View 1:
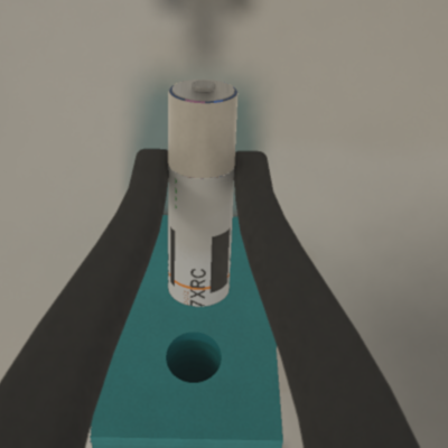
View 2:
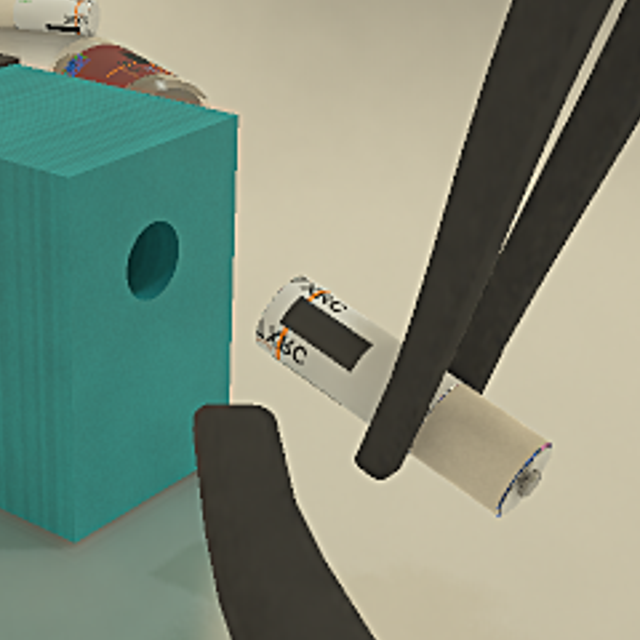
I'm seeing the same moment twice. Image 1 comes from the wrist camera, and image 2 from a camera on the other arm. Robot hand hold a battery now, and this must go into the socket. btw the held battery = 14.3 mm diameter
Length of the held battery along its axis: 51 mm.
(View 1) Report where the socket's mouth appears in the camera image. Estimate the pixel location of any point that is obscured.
[193, 356]
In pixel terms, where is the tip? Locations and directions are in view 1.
[198, 288]
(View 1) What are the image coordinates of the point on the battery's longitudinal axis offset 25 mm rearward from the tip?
[200, 195]
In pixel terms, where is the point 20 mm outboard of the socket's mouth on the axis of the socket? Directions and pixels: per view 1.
[194, 314]
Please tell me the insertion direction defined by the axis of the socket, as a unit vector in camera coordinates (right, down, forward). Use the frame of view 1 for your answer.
[-0.03, 0.74, 0.67]
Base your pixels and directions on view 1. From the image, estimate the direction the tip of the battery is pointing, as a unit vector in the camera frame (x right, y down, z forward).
[-0.03, 0.91, 0.40]
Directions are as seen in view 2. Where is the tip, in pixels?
[281, 310]
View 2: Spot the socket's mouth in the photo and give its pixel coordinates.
[153, 261]
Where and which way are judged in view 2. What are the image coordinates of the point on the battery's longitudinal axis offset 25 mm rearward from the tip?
[398, 392]
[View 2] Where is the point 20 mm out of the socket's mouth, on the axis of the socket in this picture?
[242, 288]
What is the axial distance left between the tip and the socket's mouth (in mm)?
29.0
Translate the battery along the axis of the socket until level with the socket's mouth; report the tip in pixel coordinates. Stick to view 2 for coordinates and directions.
[150, 269]
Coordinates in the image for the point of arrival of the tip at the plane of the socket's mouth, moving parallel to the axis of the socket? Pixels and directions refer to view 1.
[197, 352]
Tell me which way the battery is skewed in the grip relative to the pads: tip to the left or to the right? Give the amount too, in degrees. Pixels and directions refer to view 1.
0 degrees
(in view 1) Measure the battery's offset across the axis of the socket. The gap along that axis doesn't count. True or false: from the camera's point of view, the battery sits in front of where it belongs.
False
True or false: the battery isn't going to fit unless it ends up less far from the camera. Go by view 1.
True
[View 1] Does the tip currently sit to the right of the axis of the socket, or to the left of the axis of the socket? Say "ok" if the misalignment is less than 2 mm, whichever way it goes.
ok
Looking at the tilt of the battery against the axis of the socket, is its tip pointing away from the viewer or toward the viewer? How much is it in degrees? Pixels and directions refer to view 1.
18 degrees toward
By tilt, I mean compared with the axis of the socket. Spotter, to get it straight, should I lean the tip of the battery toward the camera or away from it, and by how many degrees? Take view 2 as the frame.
Away from the camera, 9°
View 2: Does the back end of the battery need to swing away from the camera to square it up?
No
